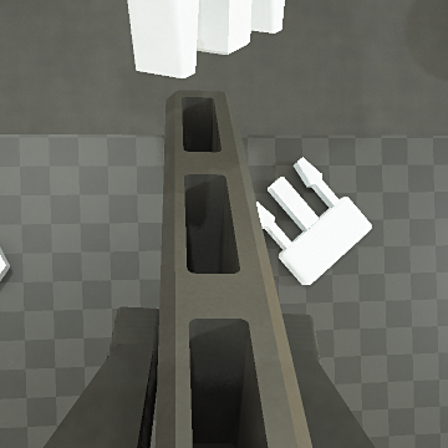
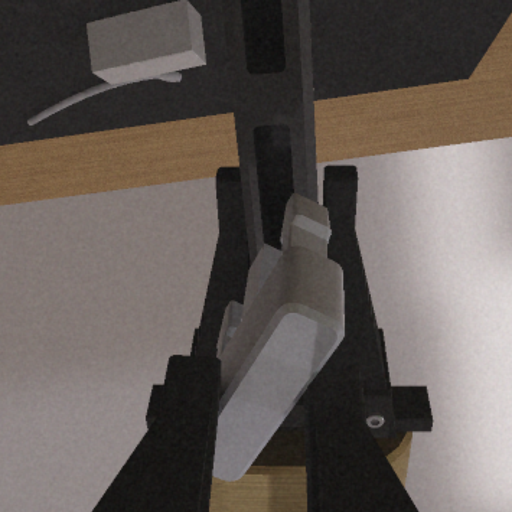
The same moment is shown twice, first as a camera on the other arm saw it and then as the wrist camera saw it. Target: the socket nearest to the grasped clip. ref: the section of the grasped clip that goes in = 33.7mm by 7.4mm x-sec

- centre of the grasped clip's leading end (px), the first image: (216, 47)
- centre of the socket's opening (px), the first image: (208, 217)
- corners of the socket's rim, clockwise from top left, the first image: (184, 174), (225, 174), (241, 273), (187, 273)
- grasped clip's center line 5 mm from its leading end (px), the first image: (216, 9)
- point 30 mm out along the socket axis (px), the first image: (216, 25)
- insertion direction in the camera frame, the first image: [-0.03, 0.82, 0.58]
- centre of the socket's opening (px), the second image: (276, 199)
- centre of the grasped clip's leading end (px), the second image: (273, 263)
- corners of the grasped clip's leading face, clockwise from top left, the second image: (293, 191), (328, 209), (256, 325), (224, 311)
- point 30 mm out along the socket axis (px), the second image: (273, 270)
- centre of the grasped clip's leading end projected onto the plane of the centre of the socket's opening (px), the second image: (277, 199)
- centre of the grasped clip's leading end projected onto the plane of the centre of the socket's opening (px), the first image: (208, 217)
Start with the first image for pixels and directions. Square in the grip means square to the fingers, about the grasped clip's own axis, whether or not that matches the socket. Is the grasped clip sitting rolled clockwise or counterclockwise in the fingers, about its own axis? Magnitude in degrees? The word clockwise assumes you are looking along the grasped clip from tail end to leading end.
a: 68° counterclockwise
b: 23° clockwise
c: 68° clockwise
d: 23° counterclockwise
b
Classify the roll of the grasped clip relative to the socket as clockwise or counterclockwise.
clockwise
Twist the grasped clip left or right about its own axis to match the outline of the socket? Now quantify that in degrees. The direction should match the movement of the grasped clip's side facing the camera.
31° right
